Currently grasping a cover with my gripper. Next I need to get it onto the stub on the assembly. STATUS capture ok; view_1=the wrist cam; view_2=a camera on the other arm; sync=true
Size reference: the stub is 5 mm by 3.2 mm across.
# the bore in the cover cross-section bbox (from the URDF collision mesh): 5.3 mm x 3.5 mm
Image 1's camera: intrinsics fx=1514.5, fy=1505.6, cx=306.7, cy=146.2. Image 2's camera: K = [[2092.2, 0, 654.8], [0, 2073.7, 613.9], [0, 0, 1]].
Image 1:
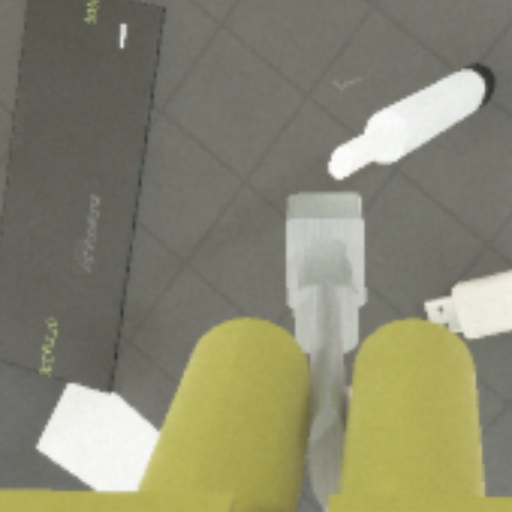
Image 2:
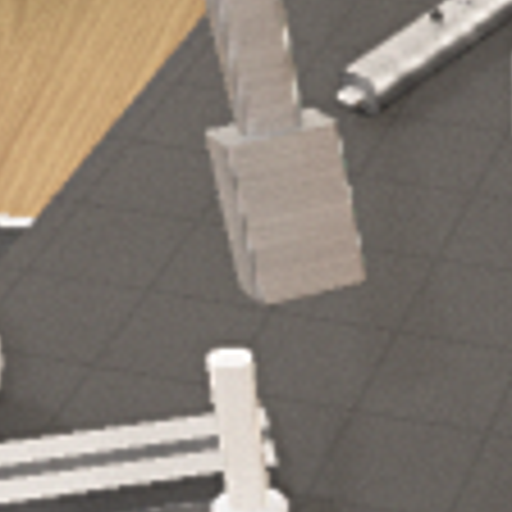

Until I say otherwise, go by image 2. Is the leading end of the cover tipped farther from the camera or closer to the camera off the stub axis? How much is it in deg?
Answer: closer, 19°

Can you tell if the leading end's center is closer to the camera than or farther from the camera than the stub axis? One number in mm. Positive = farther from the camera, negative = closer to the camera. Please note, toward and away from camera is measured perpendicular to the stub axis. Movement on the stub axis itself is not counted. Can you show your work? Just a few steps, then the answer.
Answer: Image 2: leading end at (303, 284), stub at (229, 357)
Image 1: leading end at (325, 234), stub at (341, 162)
Let g be the gap along the axis, d the offset away from image 2's camera, and s the offset to the right in image 2
s ≈ 9.2 mm
In image 2 it looks 7.3 mm out along the axis: 0.81 g + 0.59 d - 0.01 s = 7.3
In image 1 it looks 7.4 mm out along the axis: 0.37 g - 0.67 d + 0.64 s = 7.4
Solving: g = 7.7 mm, d = 2.0 mm
Answer: 2.0

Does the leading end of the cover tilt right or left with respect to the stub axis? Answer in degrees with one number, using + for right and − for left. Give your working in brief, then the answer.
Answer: Leading end at (303, 284)
30 mm back along its center line: (247, 18)
If it were straight, that would be at (278, 46)
The difference has a component of 26.6 px left
At about 9.6 px/mm, that's 26.6 / 9.6 = 2.8 mm
Its back end leans asin(2.8 / 30) = 5° that way, so its leading end points right
Answer: 5

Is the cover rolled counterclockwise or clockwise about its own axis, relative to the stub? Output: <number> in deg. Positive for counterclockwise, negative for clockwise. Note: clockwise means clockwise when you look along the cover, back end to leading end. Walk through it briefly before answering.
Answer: Across its leading end, its midline runs from (250, 297) to (355, 272)
Matched to the stub, that would run from (248, 292) to (357, 277)
So it's rolled about 22° counterclockwise
Answer: 22

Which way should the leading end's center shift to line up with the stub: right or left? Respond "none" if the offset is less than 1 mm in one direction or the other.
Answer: left

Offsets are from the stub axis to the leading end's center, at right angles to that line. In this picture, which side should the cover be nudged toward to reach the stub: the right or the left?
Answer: It should be nudged toward the left.

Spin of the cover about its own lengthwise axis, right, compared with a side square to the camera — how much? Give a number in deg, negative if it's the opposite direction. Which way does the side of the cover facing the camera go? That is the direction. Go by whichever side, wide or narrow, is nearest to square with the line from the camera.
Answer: 12
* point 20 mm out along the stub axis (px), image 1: (295, 188)
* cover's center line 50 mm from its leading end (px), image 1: (326, 328)
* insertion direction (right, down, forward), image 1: [0.34, -0.17, 0.92]
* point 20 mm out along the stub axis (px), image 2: (209, 209)
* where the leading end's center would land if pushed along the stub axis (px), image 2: (309, 339)
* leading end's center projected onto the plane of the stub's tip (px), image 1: (341, 222)
